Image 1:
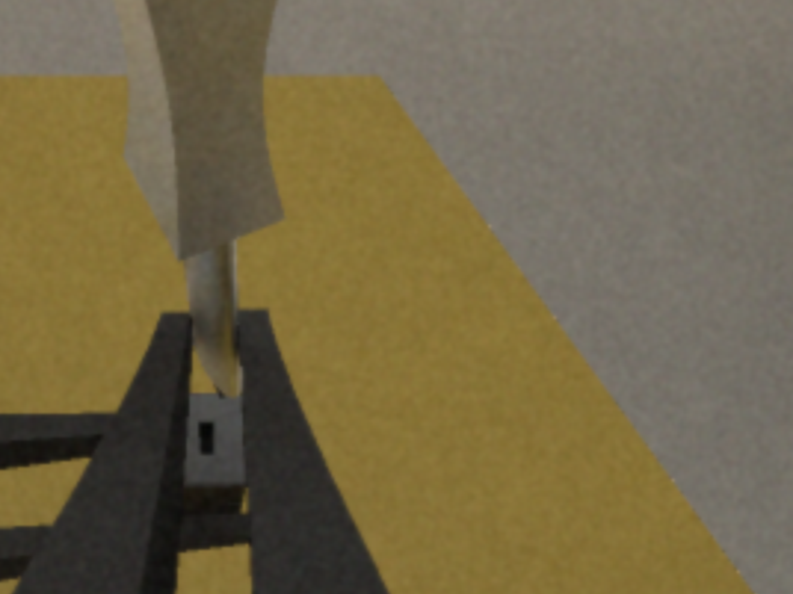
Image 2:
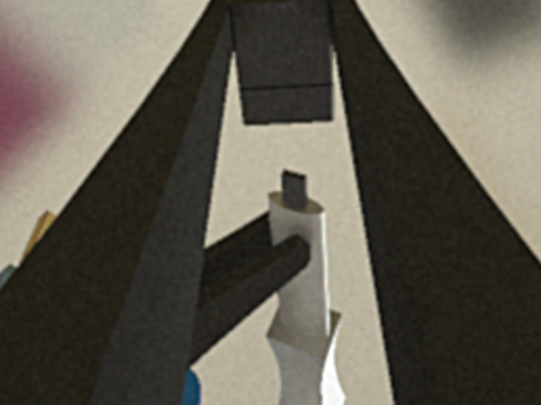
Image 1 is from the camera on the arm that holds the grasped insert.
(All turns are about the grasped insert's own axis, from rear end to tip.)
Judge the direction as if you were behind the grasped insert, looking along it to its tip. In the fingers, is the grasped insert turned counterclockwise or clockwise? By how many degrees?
Counterclockwise, 23°

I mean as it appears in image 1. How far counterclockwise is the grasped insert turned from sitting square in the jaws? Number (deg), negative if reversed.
23

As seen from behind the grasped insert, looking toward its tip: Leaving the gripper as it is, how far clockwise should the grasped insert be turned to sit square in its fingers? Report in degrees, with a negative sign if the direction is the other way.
23

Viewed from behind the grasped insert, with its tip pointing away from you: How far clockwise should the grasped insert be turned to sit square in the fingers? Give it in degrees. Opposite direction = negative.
23
